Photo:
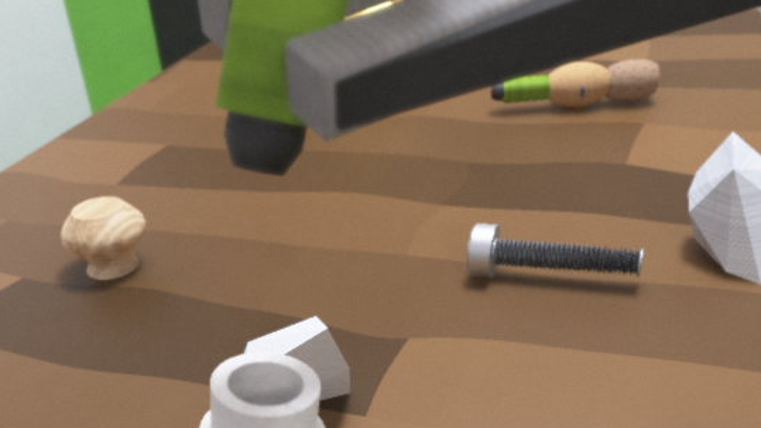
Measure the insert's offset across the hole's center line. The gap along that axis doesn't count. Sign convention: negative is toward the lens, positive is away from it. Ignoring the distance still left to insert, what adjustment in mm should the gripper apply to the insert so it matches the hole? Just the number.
-1.3
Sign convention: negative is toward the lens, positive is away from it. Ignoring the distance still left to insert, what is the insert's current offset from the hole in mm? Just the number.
1.3
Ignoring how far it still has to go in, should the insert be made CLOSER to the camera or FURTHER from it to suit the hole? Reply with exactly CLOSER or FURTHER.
CLOSER
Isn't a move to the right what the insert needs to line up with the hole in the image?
Yes
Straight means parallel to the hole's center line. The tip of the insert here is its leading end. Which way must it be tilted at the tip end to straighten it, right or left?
right
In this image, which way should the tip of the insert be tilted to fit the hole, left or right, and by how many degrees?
Right, 9 degrees
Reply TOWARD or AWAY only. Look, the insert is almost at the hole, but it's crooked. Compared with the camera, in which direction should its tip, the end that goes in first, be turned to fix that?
AWAY
